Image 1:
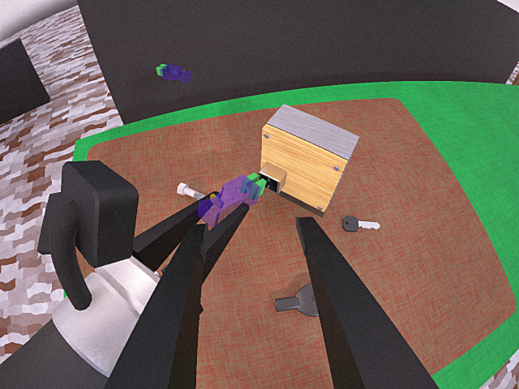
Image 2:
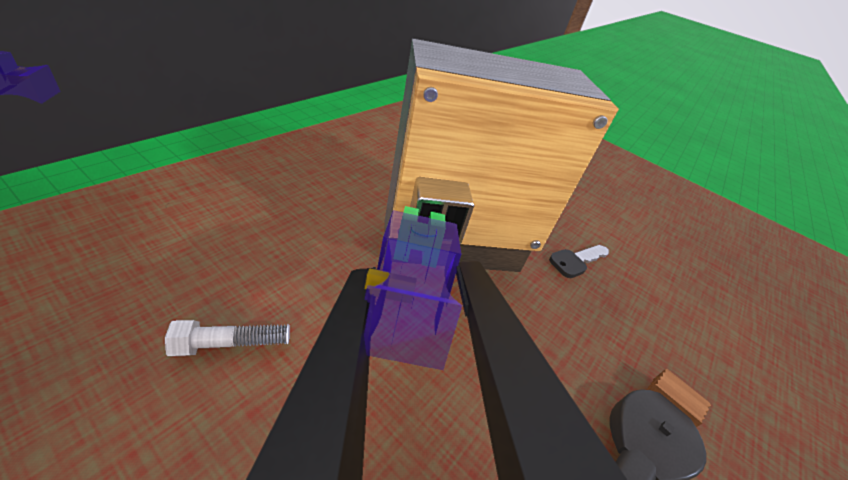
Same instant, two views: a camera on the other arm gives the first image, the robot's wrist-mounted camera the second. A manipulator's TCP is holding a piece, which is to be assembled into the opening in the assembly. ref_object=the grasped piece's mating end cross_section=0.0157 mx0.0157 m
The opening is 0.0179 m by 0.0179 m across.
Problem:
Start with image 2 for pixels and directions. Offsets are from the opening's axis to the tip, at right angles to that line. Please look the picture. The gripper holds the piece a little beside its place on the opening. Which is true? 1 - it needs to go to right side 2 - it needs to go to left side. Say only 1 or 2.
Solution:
1
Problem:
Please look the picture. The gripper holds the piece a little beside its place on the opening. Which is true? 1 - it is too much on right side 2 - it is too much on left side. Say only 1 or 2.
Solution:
2
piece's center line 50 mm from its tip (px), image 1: [222, 205]
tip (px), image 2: [420, 228]
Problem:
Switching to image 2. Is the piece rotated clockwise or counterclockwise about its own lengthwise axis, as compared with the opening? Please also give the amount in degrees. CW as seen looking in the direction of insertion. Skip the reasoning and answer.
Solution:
clockwise, 2 degrees
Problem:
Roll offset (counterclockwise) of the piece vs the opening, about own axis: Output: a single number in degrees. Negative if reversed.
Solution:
-2
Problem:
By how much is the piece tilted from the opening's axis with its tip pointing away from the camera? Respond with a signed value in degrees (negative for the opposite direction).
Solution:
23
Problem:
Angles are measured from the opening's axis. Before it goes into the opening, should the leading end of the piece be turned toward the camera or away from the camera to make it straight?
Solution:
toward
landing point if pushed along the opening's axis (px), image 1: [260, 180]
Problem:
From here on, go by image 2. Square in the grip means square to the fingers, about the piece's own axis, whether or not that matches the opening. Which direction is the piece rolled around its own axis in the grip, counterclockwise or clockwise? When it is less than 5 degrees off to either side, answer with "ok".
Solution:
clockwise
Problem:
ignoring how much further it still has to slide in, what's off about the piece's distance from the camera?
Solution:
it's too close
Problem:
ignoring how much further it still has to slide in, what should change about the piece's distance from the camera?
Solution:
make it farther
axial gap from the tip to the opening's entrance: 4.0 mm
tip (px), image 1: [258, 182]
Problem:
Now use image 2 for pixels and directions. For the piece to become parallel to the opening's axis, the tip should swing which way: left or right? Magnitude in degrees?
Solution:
left, 3 degrees
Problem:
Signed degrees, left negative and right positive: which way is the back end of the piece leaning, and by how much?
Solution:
-3°
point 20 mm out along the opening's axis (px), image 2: [446, 258]
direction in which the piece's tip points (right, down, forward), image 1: [0.60, -0.41, 0.69]
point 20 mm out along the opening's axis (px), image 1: [257, 198]
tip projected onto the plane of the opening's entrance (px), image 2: [420, 221]
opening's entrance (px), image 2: [440, 223]
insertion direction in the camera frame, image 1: [0.51, -0.72, 0.46]
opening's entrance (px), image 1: [268, 183]
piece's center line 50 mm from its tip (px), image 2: [414, 289]
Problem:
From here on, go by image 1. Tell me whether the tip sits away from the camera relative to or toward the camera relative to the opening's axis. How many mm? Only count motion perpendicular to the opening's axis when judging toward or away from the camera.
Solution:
away, 2.9 mm
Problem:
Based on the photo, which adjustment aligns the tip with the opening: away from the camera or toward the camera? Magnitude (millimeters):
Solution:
toward, 2.9 mm
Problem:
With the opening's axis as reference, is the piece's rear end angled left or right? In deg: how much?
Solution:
left, 15 degrees
